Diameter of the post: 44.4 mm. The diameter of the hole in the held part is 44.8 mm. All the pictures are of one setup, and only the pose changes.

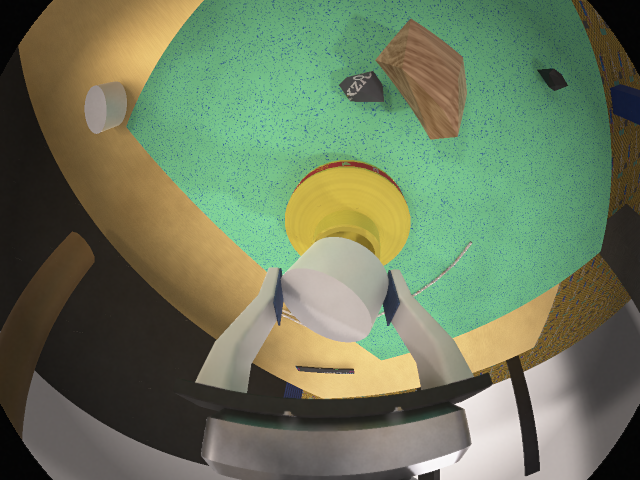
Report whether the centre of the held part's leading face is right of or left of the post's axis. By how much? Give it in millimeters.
right, 0.4 mm
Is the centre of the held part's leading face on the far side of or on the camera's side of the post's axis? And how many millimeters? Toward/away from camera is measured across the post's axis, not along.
camera's side, 3.9 mm

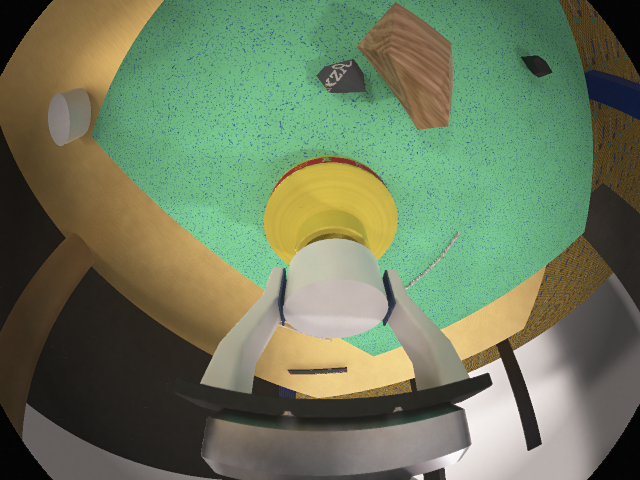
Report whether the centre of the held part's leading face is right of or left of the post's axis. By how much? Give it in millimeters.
0.0 mm
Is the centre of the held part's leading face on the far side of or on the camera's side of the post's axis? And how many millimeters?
0.0 mm

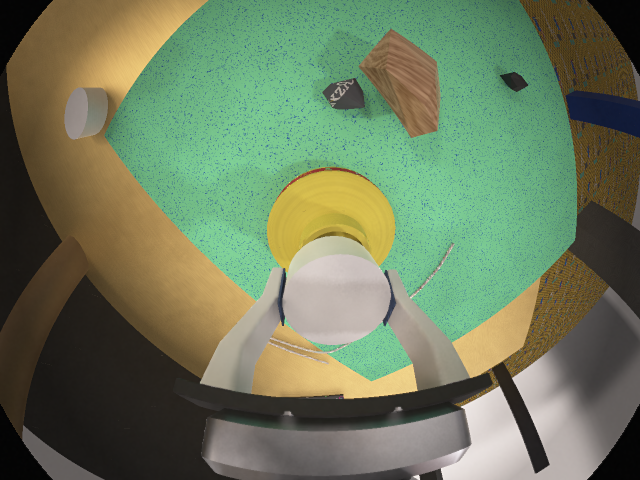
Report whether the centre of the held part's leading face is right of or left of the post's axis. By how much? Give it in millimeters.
left, 3.0 mm
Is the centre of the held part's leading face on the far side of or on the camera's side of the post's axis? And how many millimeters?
far side, 2.4 mm

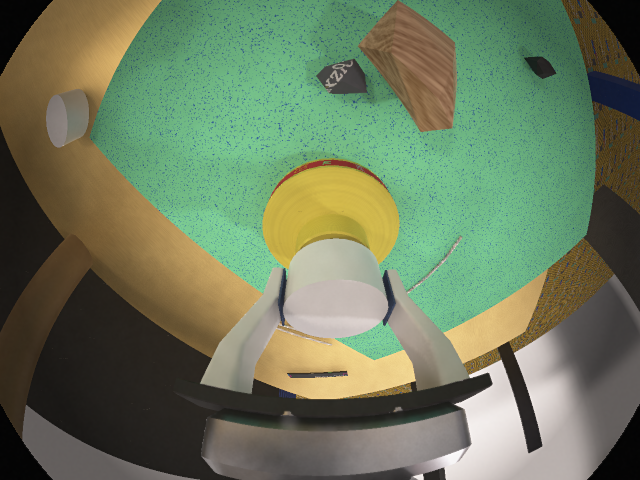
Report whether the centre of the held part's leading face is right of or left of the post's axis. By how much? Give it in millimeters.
right, 0.2 mm
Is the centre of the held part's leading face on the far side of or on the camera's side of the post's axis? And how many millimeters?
camera's side, 0.1 mm

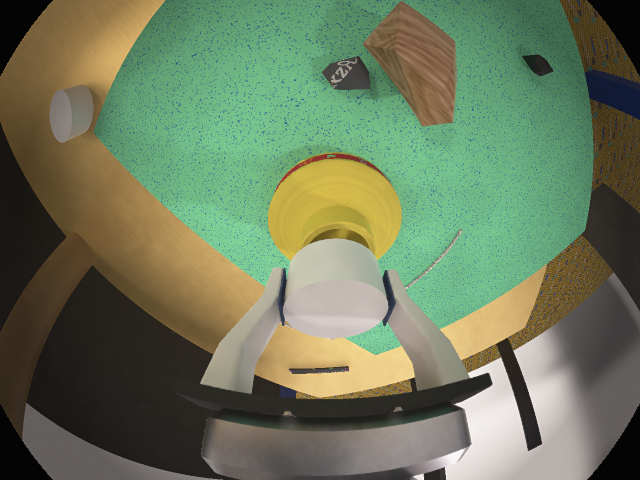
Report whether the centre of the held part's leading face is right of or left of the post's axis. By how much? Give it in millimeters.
left, 3.1 mm
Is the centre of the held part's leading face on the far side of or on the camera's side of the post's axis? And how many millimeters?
far side, 1.8 mm

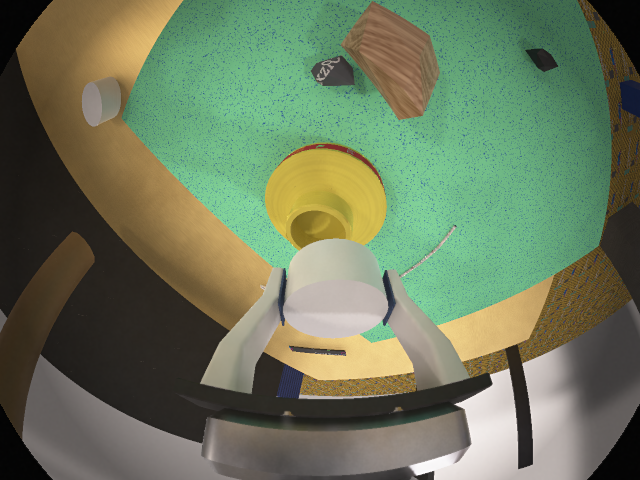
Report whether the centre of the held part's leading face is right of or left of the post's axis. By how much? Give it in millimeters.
right, 13.7 mm
